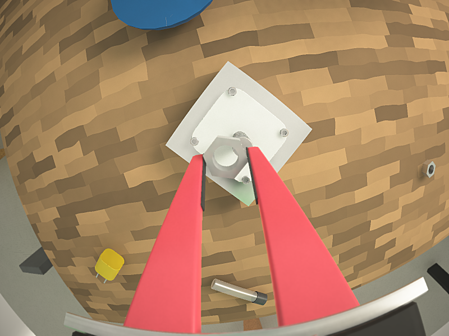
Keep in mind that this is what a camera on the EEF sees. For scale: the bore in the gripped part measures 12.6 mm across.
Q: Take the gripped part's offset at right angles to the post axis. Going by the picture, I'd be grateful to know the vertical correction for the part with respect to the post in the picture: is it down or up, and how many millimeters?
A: Up, 3 mm
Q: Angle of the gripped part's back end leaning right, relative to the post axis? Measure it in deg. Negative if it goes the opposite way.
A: 0
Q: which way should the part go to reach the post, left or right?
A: right
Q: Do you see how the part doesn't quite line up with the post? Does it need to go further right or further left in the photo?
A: It needs to go further right.
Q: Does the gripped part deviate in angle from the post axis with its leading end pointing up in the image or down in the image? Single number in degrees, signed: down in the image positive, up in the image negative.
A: 0
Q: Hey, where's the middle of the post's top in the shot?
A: (242, 147)
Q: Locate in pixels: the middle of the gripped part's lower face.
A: (226, 154)
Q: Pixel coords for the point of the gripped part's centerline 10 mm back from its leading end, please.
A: (225, 158)
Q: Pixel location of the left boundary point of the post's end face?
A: (232, 147)
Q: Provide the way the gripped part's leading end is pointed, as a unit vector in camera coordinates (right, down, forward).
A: [0.03, -0.24, 0.97]
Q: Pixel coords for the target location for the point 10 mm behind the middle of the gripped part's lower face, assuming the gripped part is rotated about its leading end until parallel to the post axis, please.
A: (225, 158)
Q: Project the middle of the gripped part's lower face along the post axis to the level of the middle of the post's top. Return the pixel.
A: (226, 152)
